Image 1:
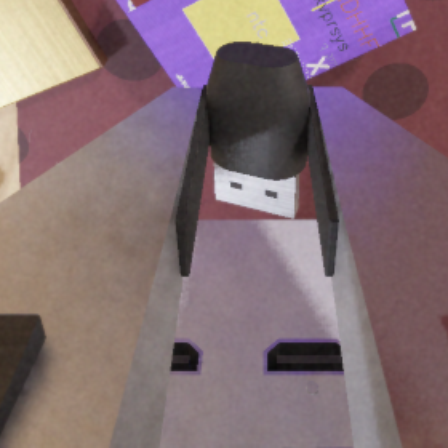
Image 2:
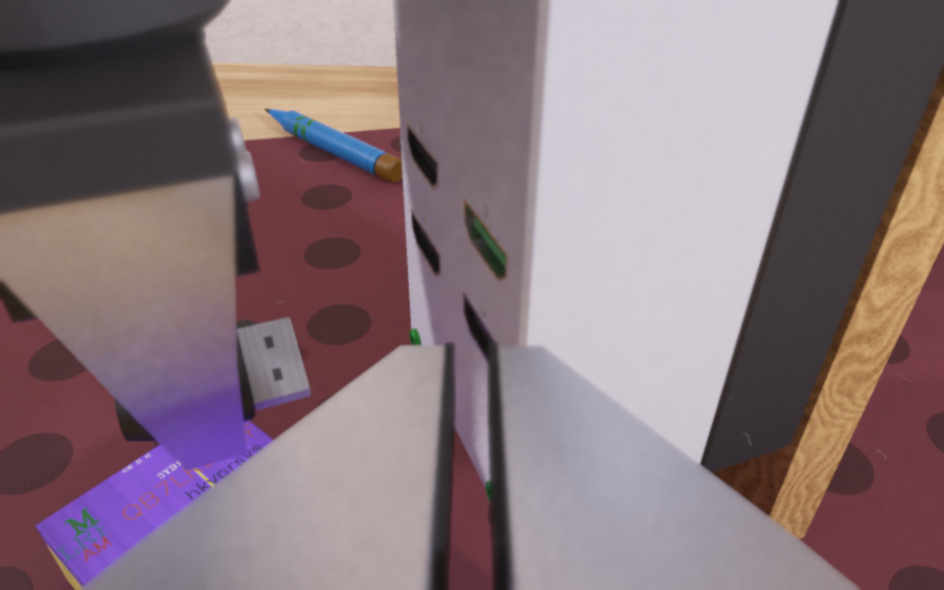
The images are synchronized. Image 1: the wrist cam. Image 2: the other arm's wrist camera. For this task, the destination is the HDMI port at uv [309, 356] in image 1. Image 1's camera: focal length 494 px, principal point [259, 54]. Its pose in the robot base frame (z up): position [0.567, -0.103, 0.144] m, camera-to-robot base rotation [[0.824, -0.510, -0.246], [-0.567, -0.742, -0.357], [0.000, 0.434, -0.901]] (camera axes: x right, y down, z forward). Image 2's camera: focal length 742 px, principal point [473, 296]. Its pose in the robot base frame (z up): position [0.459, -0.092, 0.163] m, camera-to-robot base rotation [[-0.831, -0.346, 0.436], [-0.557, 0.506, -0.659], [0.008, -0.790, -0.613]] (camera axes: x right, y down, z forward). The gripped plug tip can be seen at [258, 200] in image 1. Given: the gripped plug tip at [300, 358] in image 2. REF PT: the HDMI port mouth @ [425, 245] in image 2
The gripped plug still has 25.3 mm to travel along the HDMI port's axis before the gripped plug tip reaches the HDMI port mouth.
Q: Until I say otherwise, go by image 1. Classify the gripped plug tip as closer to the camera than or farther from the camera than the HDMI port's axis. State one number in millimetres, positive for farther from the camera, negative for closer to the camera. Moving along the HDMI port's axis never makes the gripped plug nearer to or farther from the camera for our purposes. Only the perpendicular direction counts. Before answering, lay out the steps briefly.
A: Image 1: tip at [258, 200], HDMI port at [309, 356]
Image 2: tip at [300, 358], HDMI port at [425, 245]
Let g be the gap along the axis, d the offset away from image 1's camera, and s the offset to the right in image 1
s ≈ -9.6 mm
In image 1 it looks 21.7 mm out along the axis: 0.55 g + 0.83 d + 0.07 s = 21.7
In image 2 it looks 24.3 mm out along the axis: 0.97 g + 0.16 d + 0.19 s = 24.3
Solving: g = 25.2 mm, d = 10.2 mm
=> 10.2

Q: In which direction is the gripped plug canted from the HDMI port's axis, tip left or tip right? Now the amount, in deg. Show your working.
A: Tip at [258, 200]
20 mm back along its center line: [257, 101]
If it were straight, that would be at [258, 101]
The difference has a component of 1.0 px left
At about 6.45 px/mm, that's 1.0 / 6.45 = 0.2 mm
Its rear end leans asin(0.2 / 20) = 1° that way, so its tip points right
=> Right, 1°

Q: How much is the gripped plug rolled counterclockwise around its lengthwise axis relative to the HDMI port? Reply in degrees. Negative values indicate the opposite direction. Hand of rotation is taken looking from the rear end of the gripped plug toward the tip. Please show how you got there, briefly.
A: Across its tip, its midline runs from [221, 191] to [297, 210]
Matched to the HDMI port, that would run from [217, 201] to [299, 200]
So it's rolled about 20° clockwise
=> -20

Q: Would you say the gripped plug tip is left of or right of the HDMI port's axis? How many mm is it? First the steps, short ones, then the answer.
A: Tip at [258, 200], HDMI port at [309, 356]
Gap along the axis ≈ 25.3 mm
Pushed straight in, it lands at [258, 301]
Its miss has a component of 52.0 px left
Scale that way ≈ 5.43 px/mm
Offset = 52.0 / 5.43 = 9.6 mm
=> Left, 9.6 mm

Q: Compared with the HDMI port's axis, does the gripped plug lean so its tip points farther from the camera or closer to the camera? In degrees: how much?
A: 0°
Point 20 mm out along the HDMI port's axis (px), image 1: [314, 275]
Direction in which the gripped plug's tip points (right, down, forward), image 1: [0.01, 0.90, 0.43]
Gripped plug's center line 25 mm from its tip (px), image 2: [141, 398]
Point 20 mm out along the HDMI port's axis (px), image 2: [313, 269]
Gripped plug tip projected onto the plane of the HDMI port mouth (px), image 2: [443, 323]
